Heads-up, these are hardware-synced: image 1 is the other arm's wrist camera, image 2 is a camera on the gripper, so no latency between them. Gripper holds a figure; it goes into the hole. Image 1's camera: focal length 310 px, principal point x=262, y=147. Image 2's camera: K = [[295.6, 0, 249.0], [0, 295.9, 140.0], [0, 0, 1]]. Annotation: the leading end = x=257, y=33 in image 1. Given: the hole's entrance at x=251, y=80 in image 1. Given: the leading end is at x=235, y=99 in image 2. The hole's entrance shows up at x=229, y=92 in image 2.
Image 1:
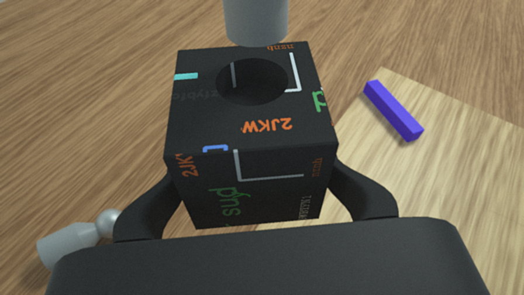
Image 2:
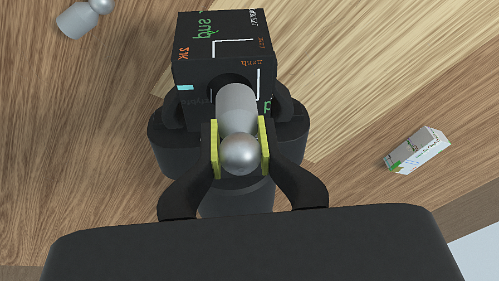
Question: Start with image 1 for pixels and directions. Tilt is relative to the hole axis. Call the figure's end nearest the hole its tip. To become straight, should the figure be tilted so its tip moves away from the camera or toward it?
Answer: It should be tilted so its tip moves away from the camera.
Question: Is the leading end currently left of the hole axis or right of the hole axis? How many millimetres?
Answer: 2.3 mm right
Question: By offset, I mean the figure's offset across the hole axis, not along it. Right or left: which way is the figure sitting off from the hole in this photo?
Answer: right
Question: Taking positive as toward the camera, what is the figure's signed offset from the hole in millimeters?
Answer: -6.2 mm
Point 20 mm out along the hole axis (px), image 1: x=248, y=21
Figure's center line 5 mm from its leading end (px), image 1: x=256, y=16
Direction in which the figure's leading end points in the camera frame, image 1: [0.03, 0.68, 0.73]
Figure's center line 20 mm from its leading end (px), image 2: x=237, y=128
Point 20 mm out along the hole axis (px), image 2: x=231, y=120
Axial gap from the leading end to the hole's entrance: 12.6 mm
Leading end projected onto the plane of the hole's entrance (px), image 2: x=234, y=82
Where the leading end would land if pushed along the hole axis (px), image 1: x=258, y=67
